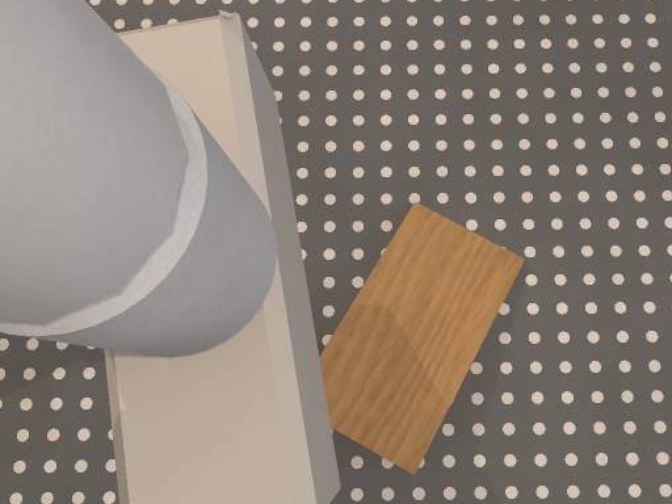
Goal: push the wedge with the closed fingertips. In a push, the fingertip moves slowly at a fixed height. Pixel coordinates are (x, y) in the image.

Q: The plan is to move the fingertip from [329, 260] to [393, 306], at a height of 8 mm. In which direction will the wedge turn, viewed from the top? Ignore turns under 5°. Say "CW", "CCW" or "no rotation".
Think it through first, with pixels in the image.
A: In the image, it goes mostly right.
The center of mass is at [399, 355].
The push's line passes above the center of mass.
Pushing right, above the center of mass, turns it clockwise.
Answer: CW
